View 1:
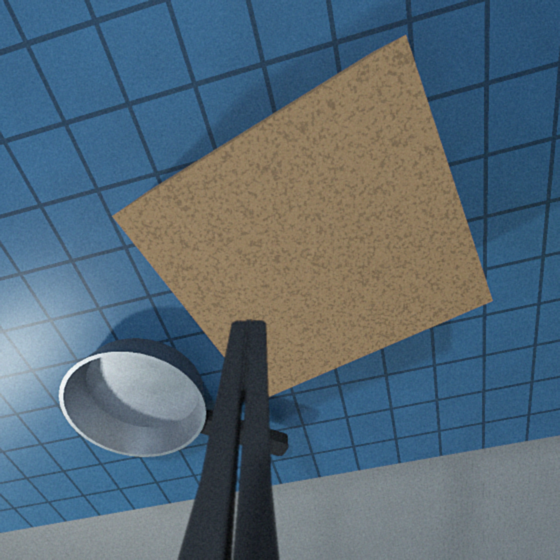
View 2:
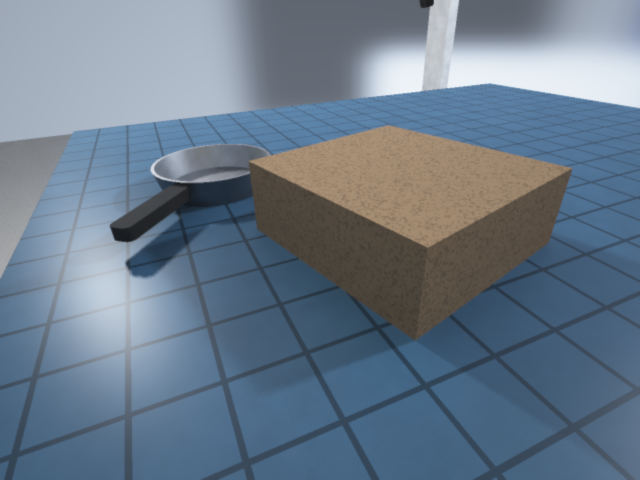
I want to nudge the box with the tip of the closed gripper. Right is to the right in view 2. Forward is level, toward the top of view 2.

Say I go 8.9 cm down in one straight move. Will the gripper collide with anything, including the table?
No
